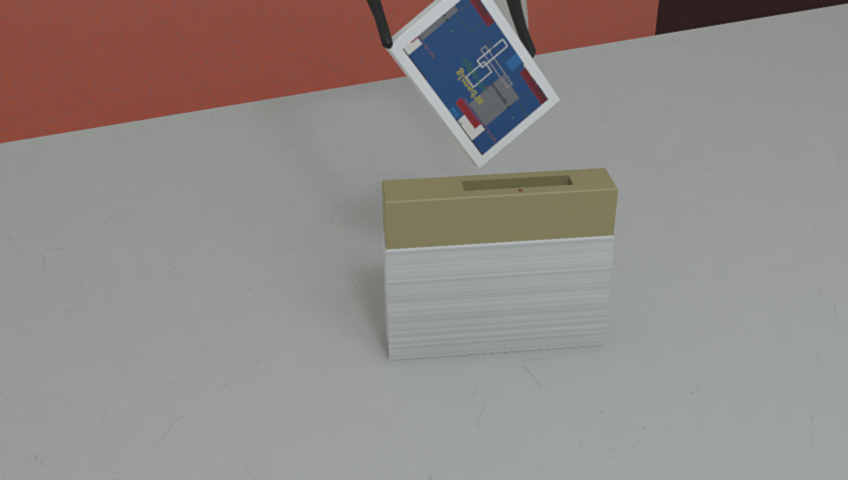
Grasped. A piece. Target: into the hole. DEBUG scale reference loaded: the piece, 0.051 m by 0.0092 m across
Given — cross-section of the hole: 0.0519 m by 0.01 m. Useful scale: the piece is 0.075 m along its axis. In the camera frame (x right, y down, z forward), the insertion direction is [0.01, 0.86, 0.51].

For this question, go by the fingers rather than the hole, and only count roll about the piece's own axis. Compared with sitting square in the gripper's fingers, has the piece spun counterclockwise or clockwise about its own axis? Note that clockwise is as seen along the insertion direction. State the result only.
clockwise
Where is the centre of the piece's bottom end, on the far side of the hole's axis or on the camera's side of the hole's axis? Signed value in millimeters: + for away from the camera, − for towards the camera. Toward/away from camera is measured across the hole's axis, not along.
21.5
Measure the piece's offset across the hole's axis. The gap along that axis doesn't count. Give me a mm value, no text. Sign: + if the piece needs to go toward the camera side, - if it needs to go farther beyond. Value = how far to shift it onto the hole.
21.5
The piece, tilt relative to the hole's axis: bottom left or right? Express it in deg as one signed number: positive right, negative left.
33.9
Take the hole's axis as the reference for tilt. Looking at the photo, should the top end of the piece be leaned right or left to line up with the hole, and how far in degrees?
Right, 33.9°
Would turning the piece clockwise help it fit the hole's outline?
Yes.
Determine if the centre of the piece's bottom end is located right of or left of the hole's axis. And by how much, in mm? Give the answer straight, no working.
left, 1.0 mm
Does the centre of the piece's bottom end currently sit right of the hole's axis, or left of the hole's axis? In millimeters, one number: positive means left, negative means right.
1.0
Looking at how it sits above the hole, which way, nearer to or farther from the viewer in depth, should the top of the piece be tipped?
Away from the viewer
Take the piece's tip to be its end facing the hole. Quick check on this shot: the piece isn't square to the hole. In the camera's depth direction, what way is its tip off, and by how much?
Away from the camera, 5.3°
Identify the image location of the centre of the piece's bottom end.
[517, 133]
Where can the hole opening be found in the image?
[517, 182]
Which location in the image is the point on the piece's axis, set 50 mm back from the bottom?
[459, 52]
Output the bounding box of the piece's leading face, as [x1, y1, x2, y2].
[475, 98, 559, 168]
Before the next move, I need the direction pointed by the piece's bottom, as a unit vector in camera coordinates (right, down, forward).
[0.57, 0.69, 0.44]
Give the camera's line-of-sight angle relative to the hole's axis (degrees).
62.8 deg
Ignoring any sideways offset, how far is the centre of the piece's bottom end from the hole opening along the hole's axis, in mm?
15.9 mm
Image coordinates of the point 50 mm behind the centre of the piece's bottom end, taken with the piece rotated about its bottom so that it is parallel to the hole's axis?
[521, 33]
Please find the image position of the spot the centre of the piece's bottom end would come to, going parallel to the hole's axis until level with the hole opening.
[515, 162]
